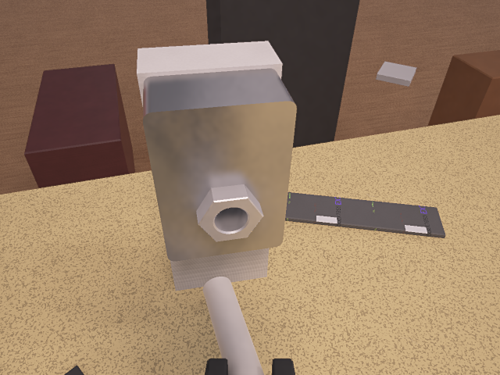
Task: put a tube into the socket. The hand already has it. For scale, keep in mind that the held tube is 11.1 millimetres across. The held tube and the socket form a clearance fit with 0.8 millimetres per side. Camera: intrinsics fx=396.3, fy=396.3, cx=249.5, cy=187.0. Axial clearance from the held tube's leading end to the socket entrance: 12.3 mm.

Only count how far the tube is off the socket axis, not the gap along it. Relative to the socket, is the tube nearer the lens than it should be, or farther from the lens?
Farther
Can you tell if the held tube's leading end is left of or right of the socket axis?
left
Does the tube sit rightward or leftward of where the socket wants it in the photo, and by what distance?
Leftward, 10.0 mm
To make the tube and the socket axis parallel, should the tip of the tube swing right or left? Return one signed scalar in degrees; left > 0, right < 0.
-7
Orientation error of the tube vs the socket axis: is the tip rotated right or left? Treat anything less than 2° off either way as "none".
left
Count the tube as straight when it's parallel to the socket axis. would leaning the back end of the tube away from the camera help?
yes
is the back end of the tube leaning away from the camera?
no
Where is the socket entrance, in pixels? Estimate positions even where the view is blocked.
[231, 220]
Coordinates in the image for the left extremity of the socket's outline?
[214, 224]
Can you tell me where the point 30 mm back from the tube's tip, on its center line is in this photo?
[239, 357]
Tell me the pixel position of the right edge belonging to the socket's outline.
[248, 217]
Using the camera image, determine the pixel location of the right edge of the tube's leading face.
[230, 282]
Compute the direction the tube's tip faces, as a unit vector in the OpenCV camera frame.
[-0.31, -0.57, 0.76]
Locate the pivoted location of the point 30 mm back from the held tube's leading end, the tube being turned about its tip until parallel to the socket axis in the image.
[229, 362]
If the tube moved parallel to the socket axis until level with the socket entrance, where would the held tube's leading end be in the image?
[213, 261]
